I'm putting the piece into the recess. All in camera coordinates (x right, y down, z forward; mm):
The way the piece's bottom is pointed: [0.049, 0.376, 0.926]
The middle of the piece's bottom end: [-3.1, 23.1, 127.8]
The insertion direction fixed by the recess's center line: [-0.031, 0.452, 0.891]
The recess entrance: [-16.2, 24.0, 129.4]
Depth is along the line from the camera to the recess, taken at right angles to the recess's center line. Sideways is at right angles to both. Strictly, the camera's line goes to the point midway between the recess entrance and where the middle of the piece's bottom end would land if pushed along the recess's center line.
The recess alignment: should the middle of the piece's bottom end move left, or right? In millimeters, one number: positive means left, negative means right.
12.8
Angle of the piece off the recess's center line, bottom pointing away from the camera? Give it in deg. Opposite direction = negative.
4
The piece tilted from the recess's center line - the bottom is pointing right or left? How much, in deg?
right, 5°
